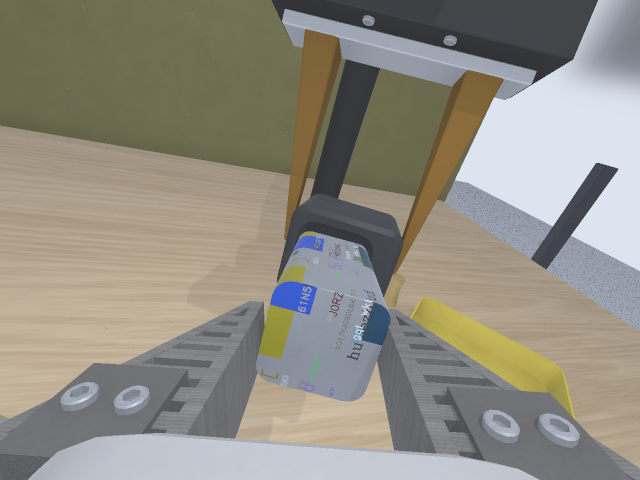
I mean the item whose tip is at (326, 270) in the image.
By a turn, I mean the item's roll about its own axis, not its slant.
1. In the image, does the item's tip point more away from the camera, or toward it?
Away

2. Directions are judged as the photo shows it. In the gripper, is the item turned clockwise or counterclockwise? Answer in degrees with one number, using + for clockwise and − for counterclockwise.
13

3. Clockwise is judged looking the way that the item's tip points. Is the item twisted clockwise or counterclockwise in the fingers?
Clockwise

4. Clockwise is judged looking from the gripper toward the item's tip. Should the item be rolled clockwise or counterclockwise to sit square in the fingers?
Counterclockwise
